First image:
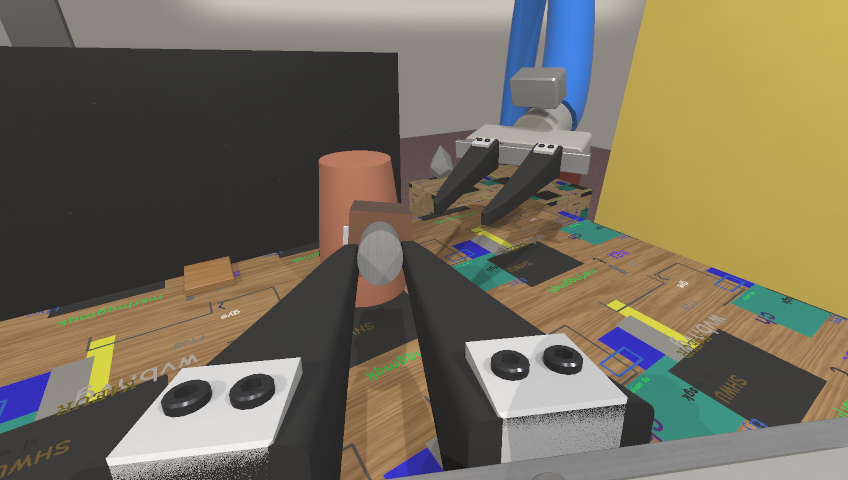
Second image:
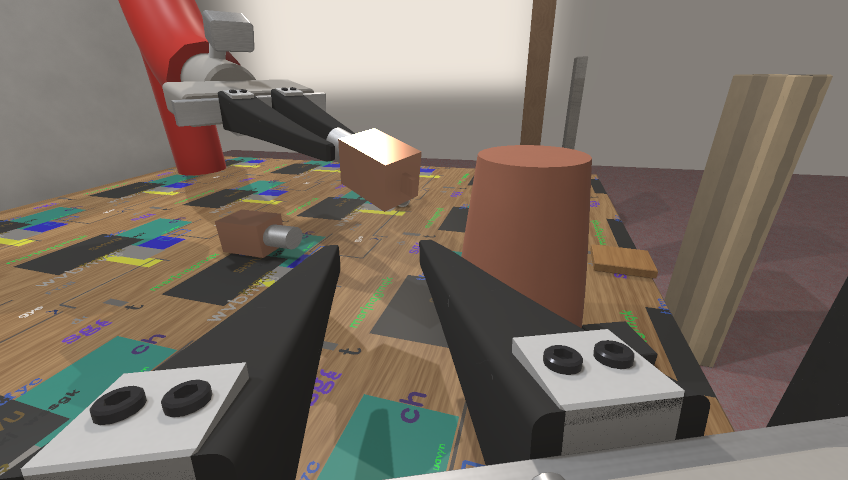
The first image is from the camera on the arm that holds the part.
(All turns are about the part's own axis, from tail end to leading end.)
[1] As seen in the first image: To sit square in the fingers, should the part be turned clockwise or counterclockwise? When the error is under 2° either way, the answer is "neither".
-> counterclockwise
